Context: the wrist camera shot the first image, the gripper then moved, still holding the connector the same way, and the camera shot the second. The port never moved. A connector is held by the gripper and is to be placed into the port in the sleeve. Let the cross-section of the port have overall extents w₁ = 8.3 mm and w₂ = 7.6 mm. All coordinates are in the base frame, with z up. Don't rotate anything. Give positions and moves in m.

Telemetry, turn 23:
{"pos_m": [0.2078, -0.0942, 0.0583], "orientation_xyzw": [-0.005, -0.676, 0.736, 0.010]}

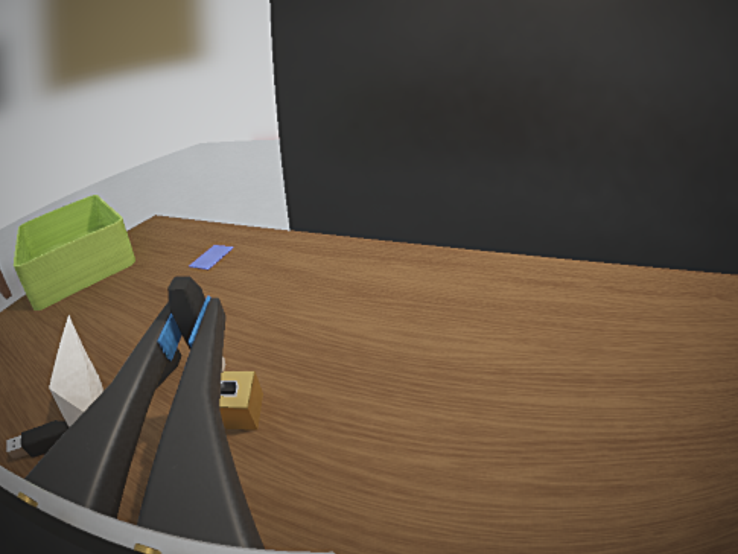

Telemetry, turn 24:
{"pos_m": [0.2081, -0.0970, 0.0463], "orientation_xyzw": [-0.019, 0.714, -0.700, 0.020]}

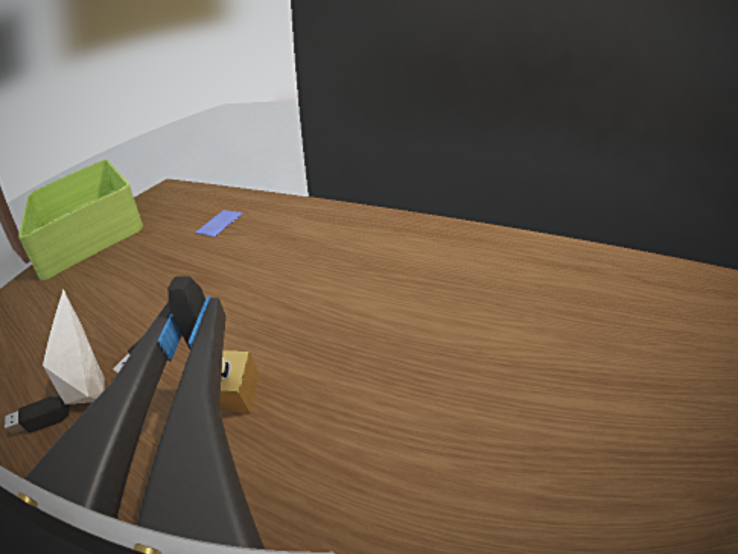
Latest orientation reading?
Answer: [-0.019, 0.714, -0.700, 0.020]

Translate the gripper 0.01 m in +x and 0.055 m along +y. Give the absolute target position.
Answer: [0.2181, -0.0420, 0.0463]

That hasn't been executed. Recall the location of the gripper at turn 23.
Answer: [0.2078, -0.0942, 0.0583]

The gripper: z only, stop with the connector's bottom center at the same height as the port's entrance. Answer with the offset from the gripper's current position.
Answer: [0.0000, 0.0000, -0.0035]
